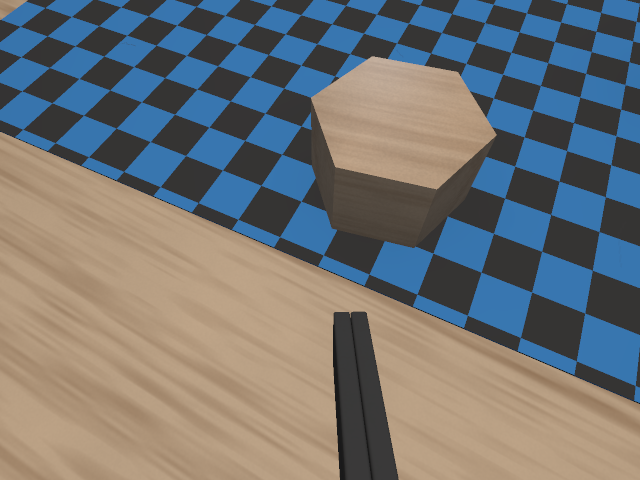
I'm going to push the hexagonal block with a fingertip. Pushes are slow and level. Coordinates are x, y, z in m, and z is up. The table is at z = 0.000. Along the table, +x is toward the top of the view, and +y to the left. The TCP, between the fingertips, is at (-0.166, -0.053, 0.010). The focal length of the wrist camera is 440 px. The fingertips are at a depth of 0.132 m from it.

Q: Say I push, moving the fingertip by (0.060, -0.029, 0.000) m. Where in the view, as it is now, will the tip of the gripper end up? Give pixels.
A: (420, 176)

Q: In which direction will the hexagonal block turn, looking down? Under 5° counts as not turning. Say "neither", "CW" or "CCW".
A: CCW
